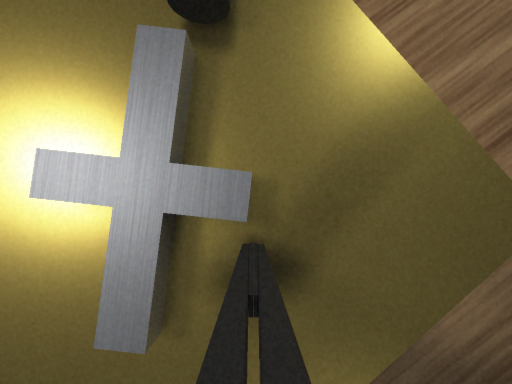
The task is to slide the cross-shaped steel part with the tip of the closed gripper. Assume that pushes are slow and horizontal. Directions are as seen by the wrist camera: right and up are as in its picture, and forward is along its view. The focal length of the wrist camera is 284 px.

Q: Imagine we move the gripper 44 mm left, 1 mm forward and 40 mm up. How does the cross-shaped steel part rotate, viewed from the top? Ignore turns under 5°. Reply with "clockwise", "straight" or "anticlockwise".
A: anticlockwise
